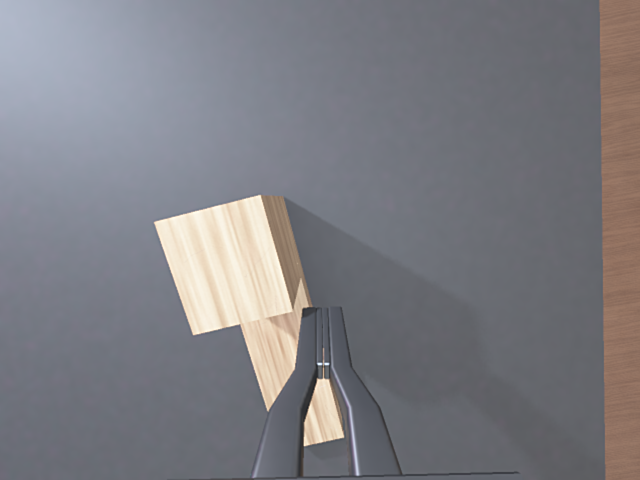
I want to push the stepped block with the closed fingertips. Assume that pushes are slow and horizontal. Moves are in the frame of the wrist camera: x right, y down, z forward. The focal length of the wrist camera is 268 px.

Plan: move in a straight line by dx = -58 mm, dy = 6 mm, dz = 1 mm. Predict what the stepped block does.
It slides along with almost no turn.

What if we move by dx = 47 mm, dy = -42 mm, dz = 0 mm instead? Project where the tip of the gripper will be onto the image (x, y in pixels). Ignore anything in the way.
(421, 228)

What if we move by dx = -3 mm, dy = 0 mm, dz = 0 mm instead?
(315, 315)

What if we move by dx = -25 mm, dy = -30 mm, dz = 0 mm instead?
(269, 252)

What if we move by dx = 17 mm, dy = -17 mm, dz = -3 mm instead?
(359, 281)

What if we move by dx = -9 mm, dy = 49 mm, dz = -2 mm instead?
(302, 421)

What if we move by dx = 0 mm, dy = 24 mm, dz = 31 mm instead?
(321, 341)
